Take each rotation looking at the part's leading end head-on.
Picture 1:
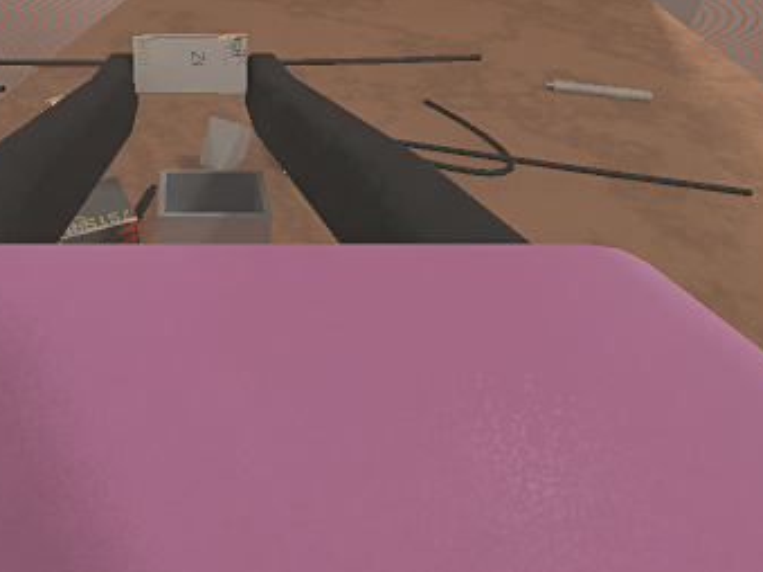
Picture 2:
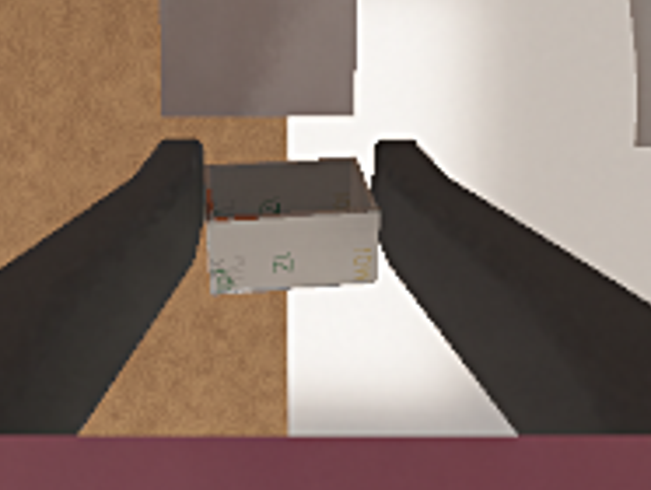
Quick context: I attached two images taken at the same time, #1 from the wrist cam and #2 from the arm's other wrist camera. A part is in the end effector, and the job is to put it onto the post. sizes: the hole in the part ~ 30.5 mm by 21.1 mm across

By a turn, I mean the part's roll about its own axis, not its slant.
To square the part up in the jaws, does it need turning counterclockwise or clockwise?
Clockwise

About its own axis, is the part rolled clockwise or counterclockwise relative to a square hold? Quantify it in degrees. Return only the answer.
6.2 degrees counterclockwise
